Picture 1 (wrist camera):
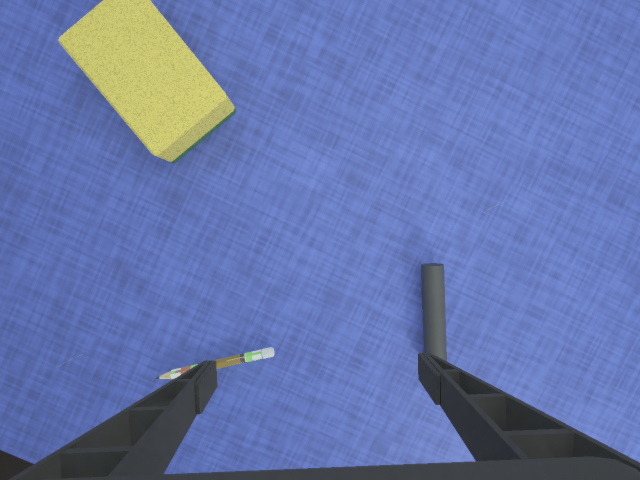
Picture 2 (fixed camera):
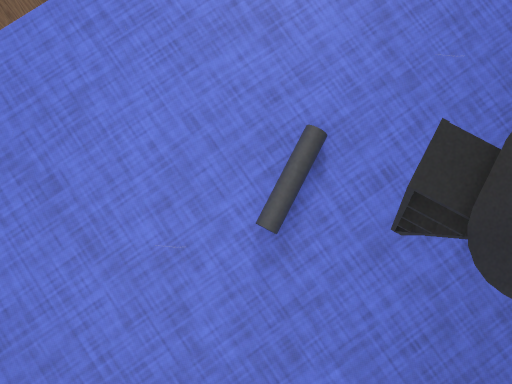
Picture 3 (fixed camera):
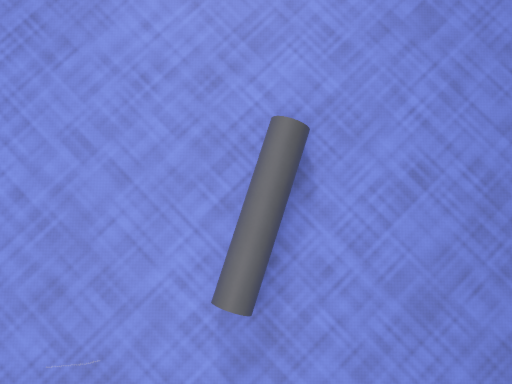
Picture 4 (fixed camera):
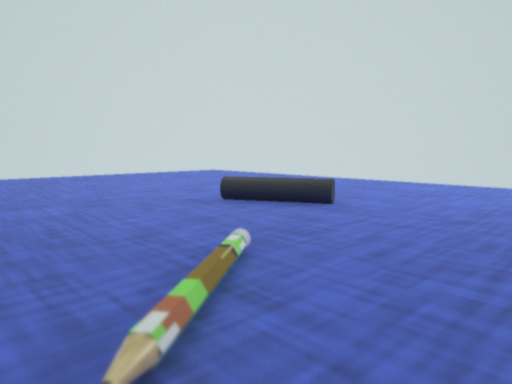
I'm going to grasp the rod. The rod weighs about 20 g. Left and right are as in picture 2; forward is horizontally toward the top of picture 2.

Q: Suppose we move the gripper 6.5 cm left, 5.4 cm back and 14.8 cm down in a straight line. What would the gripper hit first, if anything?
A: The table
